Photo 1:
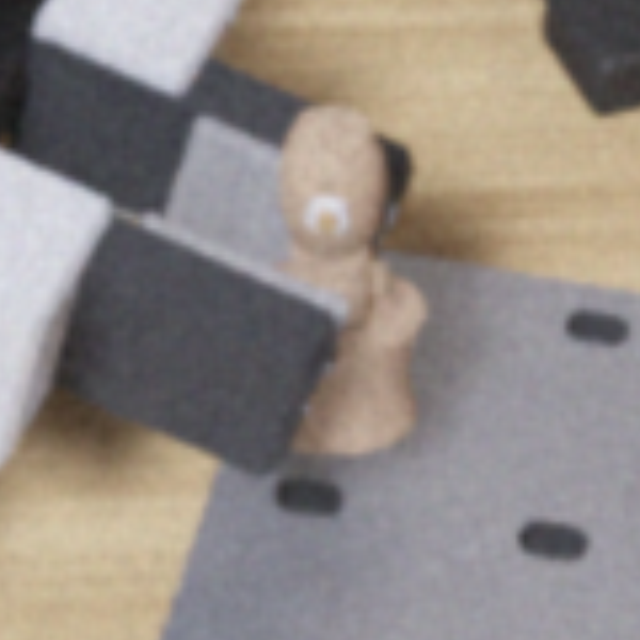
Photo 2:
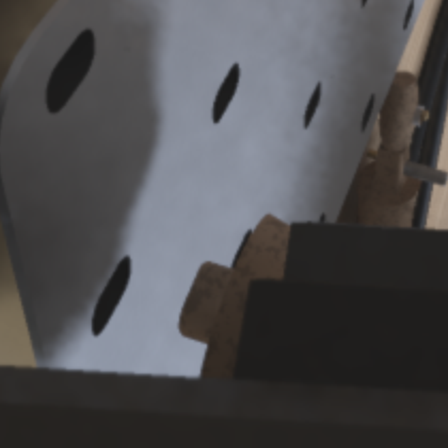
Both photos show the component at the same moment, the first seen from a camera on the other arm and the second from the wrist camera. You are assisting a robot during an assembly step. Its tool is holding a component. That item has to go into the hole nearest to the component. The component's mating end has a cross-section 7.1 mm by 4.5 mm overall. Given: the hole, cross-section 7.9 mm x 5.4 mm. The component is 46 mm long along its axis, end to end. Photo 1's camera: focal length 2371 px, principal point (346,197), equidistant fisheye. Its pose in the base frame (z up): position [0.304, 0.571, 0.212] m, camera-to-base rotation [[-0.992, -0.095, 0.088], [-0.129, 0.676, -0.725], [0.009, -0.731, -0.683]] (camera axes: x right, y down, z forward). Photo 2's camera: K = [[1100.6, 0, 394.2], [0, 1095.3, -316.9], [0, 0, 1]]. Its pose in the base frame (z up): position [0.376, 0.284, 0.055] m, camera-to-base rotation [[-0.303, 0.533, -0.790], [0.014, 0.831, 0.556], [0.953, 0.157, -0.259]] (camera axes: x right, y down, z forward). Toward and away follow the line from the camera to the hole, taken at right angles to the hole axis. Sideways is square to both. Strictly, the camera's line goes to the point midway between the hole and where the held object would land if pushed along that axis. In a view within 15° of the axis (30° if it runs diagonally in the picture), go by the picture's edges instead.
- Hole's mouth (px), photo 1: (308,497)
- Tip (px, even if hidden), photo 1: (325,435)
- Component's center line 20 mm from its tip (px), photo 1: (328,309)
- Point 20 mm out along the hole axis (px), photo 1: (308,377)
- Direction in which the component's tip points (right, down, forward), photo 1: [-0.02, 0.73, 0.69]
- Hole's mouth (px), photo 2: (112,295)
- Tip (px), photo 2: (193,297)
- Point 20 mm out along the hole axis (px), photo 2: (288,355)
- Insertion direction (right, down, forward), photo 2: [-0.95, -0.16, 0.26]
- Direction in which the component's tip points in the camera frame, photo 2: [-0.96, -0.15, 0.24]
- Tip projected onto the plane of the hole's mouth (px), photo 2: (117,271)
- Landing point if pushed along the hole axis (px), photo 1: (325,487)
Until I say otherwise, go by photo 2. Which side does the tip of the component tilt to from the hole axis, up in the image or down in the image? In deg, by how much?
1° down
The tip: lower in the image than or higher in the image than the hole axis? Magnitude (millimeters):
2.2 mm higher
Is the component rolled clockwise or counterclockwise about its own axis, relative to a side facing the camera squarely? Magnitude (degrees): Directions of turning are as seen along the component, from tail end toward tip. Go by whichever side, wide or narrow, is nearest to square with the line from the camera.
21° clockwise
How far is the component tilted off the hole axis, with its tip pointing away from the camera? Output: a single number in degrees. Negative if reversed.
-1
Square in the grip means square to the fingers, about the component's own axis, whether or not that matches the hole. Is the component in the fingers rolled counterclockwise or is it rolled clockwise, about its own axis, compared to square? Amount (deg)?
14° counterclockwise
